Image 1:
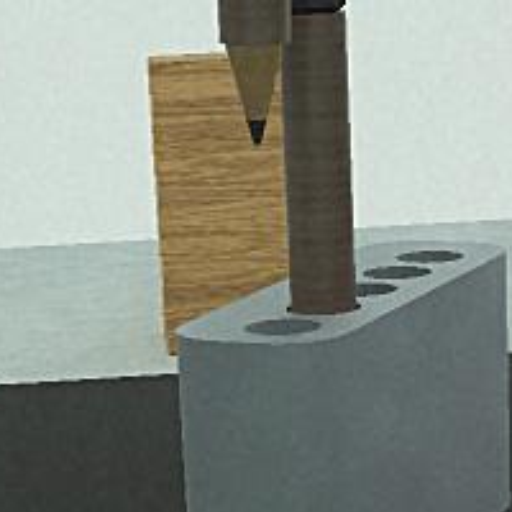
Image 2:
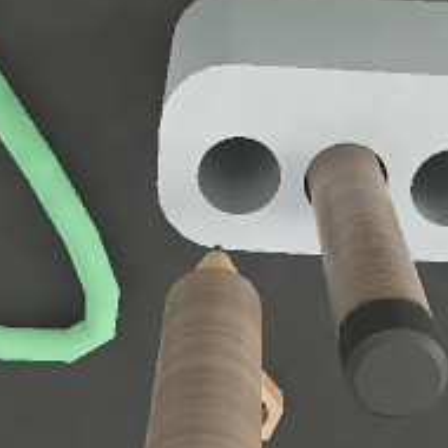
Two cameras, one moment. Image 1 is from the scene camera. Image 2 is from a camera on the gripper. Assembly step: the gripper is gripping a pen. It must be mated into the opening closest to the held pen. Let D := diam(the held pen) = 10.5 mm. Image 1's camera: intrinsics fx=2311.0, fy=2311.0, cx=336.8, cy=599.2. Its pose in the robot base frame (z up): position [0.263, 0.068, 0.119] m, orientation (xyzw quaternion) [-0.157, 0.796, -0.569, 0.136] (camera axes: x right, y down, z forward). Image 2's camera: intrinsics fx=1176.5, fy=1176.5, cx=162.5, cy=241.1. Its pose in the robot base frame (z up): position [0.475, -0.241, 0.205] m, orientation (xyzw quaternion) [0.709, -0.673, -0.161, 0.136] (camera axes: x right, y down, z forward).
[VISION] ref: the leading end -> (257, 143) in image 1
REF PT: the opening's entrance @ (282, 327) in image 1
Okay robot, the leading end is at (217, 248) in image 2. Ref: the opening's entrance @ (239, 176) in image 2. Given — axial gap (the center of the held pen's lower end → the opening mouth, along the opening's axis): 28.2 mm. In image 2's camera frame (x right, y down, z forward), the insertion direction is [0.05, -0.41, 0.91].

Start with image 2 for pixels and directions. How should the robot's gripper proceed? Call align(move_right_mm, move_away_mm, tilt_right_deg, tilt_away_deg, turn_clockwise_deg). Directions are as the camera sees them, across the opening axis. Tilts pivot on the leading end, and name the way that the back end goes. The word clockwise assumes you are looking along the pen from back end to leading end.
align(2.9, 1.6, 2, -2, 0)
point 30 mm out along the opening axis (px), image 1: (273, 128)
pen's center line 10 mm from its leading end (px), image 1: (255, 75)
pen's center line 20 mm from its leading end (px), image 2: (211, 333)
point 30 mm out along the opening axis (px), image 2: (242, 266)
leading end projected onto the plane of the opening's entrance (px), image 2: (218, 166)
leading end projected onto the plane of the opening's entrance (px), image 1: (266, 330)

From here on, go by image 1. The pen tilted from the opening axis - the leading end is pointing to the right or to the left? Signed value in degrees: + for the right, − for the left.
-1
